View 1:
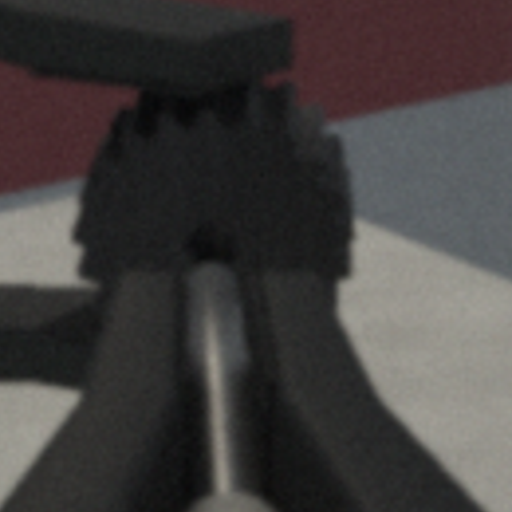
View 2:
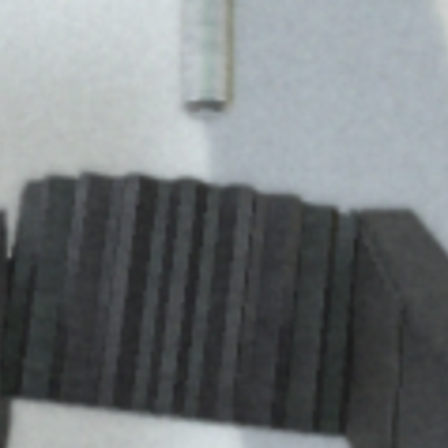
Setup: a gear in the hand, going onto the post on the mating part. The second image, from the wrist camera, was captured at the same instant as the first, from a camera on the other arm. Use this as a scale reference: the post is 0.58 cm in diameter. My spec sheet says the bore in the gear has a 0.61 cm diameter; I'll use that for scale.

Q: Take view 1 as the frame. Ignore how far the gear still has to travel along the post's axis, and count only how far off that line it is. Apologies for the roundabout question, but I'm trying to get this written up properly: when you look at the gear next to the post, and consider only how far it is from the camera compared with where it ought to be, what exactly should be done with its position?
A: Move it farther from the camera

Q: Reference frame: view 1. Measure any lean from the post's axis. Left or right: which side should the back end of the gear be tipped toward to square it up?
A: Left

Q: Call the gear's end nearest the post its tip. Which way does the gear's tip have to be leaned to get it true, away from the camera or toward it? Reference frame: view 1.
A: Toward

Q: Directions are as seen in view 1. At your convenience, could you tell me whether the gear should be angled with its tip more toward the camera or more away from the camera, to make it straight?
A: Toward
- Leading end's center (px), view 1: (212, 246)
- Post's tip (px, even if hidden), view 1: (211, 284)
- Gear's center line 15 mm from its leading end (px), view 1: (218, 200)
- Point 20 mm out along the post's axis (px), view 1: (207, 232)
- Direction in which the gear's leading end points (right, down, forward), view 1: [-0.08, 0.37, -0.93]
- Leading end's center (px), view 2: (191, 208)
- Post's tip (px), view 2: (206, 116)
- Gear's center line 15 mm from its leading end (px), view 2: (174, 356)
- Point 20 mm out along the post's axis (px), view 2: (205, 307)
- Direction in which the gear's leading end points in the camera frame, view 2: [0.12, -0.97, 0.21]
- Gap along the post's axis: 9.8 mm
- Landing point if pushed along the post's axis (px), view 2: (192, 117)
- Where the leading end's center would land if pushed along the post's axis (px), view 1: (214, 272)

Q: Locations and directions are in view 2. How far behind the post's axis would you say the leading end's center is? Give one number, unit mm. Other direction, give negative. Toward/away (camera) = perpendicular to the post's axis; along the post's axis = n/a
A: 0.3
